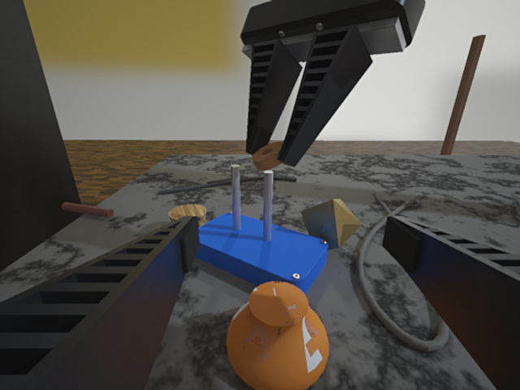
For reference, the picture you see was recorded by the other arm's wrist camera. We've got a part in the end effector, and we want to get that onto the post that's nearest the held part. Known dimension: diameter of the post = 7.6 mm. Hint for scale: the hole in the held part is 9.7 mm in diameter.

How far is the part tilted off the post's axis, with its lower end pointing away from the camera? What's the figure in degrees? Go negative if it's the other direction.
+11
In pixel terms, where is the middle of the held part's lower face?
(272, 160)
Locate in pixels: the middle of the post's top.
(268, 171)
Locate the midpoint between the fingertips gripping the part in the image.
(269, 159)
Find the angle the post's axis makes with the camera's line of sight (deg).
74°
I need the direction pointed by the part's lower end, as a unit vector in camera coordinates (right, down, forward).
[0.44, 0.77, 0.47]
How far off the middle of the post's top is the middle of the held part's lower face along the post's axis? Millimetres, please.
9.9 mm
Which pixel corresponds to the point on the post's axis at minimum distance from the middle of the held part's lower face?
(268, 160)
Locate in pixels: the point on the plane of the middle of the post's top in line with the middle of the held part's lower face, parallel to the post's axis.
(271, 172)
